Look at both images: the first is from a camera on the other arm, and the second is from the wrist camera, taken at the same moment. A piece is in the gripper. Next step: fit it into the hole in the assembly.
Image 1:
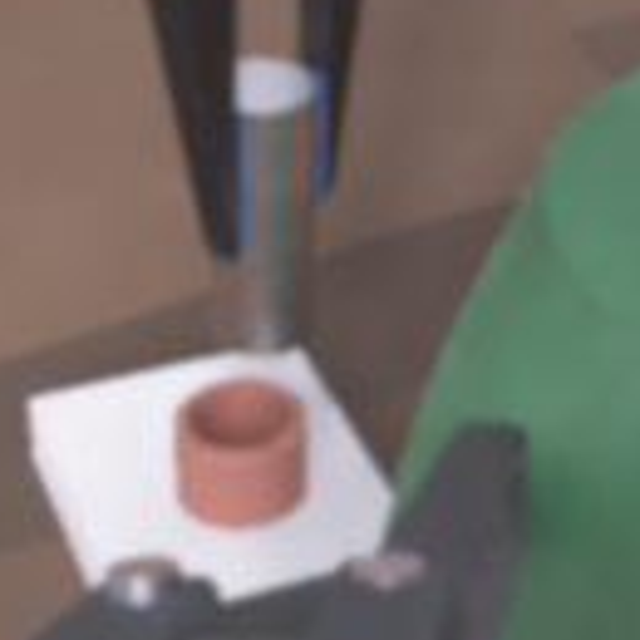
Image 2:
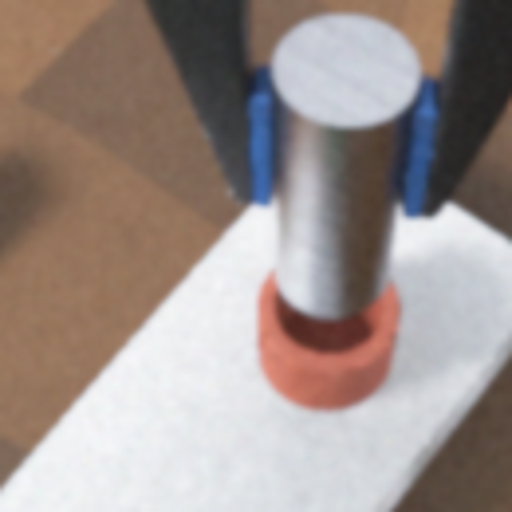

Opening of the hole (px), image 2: (328, 305)
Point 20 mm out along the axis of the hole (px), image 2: (334, 226)
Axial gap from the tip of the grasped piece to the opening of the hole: 17.4 mm
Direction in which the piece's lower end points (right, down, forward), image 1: [-0.11, 0.83, 0.54]

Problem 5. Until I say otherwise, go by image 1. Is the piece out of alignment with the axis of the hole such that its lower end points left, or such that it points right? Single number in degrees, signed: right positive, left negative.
0
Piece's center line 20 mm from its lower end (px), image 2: (339, 173)
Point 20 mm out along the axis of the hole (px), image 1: (237, 302)
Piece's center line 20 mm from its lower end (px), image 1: (261, 205)
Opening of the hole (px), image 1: (240, 416)
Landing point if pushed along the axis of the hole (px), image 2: (327, 334)
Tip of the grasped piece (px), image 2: (332, 267)

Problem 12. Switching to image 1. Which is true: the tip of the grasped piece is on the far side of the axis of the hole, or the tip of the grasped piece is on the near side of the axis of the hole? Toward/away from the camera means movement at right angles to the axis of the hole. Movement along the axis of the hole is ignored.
Near side

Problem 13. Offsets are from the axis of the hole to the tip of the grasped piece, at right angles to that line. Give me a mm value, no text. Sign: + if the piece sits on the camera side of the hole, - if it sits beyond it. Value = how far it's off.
2.5
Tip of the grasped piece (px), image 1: (263, 328)
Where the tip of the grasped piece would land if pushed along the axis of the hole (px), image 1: (265, 426)
